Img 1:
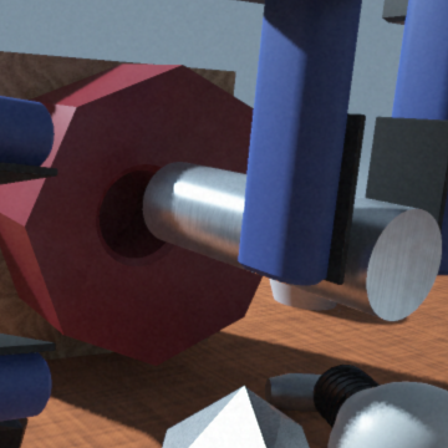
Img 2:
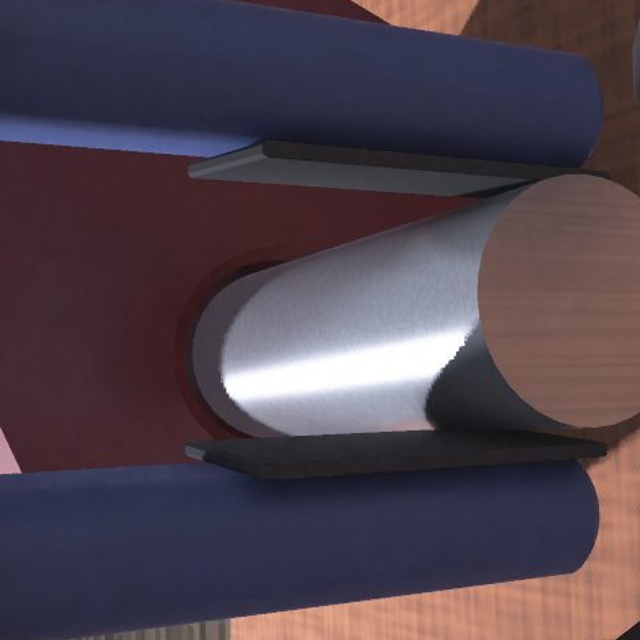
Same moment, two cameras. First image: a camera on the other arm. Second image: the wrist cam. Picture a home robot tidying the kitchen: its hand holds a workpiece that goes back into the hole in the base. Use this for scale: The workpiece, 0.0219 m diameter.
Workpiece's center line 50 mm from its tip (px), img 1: (317, 241)
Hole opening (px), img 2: (283, 352)
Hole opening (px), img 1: (142, 216)
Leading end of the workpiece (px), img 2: (279, 354)

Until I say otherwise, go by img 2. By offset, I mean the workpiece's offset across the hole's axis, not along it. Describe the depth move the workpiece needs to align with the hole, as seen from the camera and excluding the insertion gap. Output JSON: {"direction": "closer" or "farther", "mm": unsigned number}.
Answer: {"direction": "farther", "mm": 7.0}

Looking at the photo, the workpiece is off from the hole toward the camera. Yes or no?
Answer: Yes
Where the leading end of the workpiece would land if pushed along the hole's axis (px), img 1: (145, 192)
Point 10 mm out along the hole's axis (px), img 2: (310, 354)
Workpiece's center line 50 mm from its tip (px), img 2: (467, 321)
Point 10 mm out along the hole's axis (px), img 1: (160, 222)

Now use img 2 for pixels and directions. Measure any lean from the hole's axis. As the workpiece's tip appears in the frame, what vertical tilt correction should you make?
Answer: Tip tilted up
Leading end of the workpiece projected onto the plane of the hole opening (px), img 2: (233, 351)
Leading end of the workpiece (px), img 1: (176, 202)

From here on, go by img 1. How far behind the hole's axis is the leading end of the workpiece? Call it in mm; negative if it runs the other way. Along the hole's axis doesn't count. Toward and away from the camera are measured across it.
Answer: -1.8

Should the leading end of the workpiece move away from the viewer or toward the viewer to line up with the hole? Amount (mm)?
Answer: Away, 1.8 mm

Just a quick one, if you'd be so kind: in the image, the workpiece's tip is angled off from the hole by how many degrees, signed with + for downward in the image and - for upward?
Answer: +1.6°

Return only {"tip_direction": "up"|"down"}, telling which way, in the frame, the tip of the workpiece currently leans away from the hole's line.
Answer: {"tip_direction": "down"}
